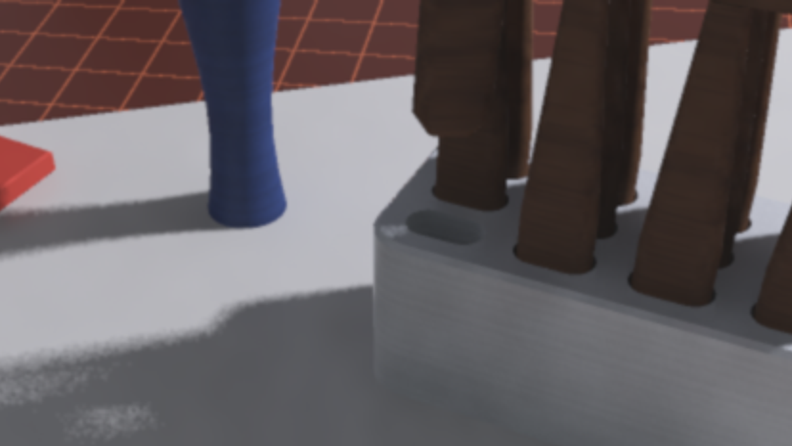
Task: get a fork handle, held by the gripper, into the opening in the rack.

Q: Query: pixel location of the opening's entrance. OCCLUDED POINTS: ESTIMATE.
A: (444, 227)

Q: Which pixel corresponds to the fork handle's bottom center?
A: (449, 131)

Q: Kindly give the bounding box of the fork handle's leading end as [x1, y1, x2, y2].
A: [426, 125, 473, 137]

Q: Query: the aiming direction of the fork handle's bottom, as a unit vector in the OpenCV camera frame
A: [-0.01, 0.73, 0.69]

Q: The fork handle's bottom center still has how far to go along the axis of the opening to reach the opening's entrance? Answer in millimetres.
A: 20.4 mm

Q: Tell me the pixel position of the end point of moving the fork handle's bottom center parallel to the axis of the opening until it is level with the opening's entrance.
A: (445, 227)

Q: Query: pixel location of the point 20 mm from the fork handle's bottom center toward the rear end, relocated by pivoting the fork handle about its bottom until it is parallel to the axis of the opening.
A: (455, 24)

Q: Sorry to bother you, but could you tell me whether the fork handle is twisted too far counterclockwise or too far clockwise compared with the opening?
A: Counterclockwise

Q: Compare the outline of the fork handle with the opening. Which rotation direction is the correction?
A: Clockwise

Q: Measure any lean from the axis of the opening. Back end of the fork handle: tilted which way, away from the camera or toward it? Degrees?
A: Away from the camera, 3°

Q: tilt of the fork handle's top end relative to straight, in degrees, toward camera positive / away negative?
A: -3°
